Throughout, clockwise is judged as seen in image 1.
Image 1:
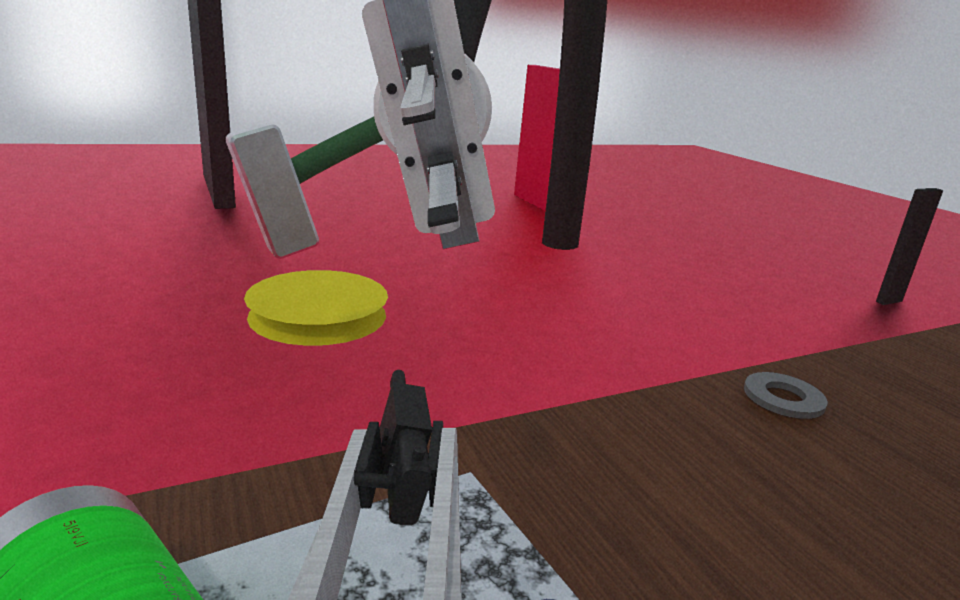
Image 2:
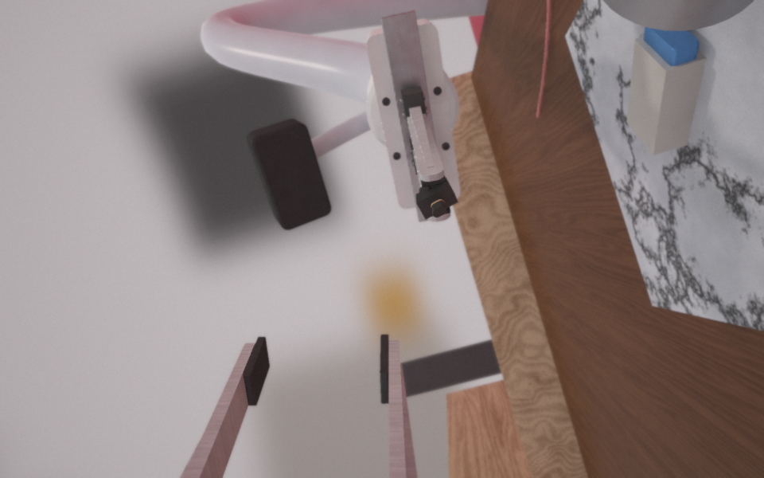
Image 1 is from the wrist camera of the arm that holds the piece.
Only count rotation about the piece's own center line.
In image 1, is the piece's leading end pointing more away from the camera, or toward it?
Away
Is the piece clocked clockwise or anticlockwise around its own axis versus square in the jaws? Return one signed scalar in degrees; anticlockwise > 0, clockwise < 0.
-19
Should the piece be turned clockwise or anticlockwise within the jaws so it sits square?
Anticlockwise
